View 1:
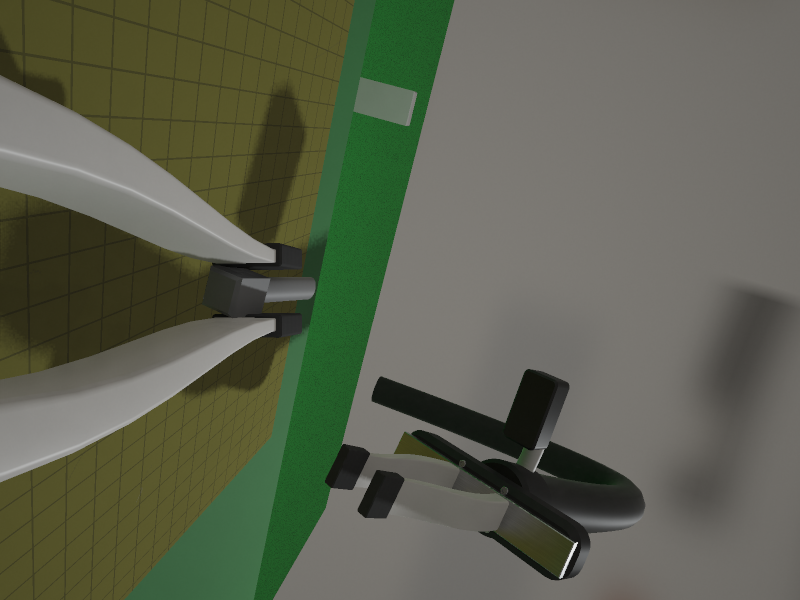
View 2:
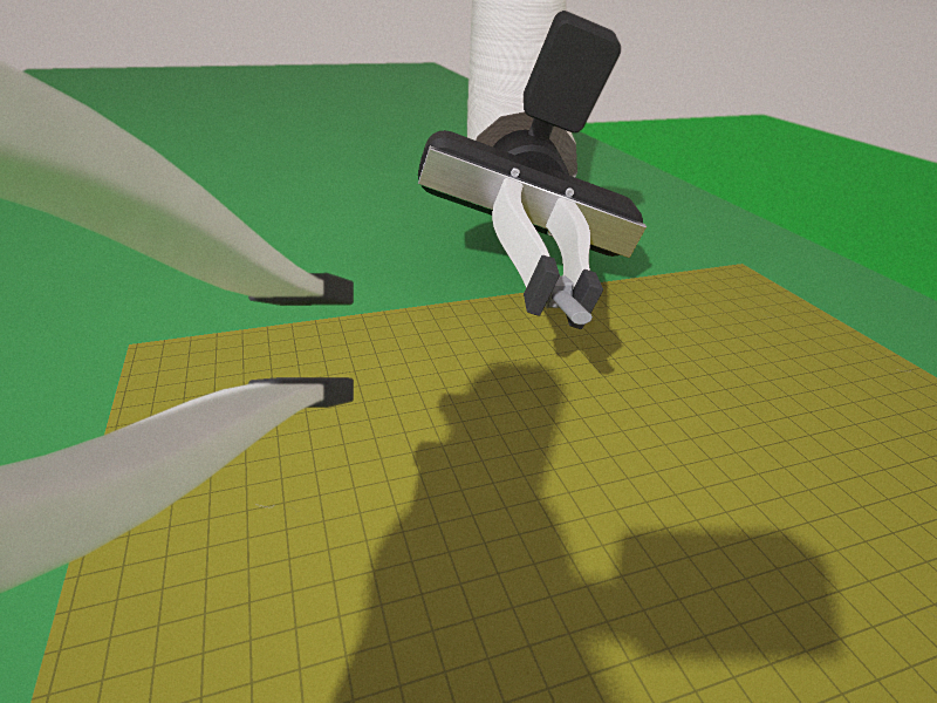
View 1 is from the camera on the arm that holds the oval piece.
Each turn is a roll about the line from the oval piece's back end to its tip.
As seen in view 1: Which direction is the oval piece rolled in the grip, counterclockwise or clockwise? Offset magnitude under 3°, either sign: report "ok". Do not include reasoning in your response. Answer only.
clockwise
